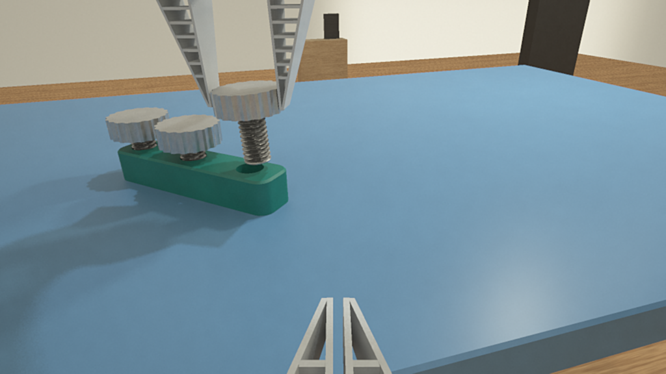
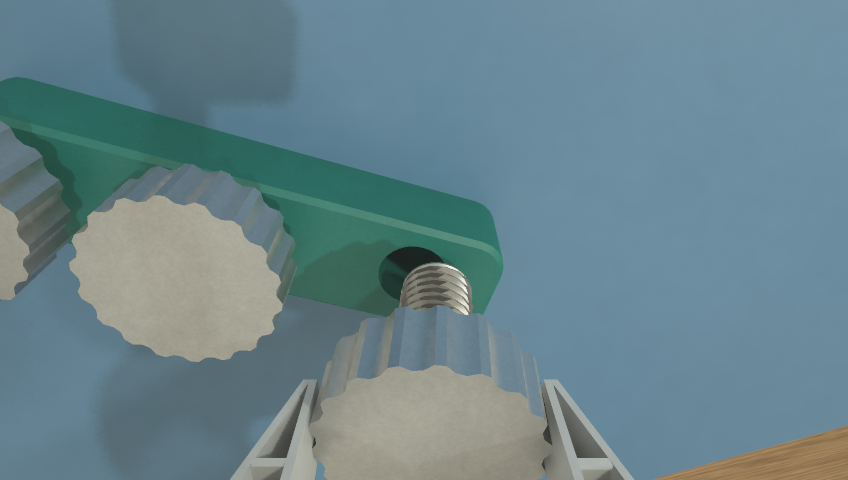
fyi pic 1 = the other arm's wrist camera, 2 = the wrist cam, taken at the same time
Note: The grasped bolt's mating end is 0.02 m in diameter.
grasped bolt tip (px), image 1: (257, 160)
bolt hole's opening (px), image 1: (249, 168)
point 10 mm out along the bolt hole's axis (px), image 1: (248, 155)
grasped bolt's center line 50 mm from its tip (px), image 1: (247, 91)
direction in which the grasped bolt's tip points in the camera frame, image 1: [0.07, 0.90, 0.43]
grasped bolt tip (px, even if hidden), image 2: (436, 289)
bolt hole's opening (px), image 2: (413, 275)
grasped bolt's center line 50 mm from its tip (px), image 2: (429, 441)
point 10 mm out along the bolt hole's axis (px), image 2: (412, 296)
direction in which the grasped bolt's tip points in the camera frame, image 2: [0.05, -0.53, 0.84]
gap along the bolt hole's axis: 6.5 mm
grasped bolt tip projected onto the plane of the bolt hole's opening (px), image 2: (436, 275)
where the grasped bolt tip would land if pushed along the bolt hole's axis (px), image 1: (258, 168)

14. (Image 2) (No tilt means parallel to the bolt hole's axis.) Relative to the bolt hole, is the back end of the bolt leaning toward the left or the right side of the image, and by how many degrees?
Toward the left side, 2.8 degrees

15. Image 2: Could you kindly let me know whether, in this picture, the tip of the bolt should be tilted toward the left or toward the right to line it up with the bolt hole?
The tip should be tilted toward the left.

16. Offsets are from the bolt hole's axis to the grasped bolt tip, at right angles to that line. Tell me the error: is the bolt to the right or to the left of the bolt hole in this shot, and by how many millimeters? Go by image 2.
To the right, 6.8 millimeters

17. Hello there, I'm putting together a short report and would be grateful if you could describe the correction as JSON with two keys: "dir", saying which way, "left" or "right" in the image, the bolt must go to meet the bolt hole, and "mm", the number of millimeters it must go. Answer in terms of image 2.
{"dir": "left", "mm": 6.8}
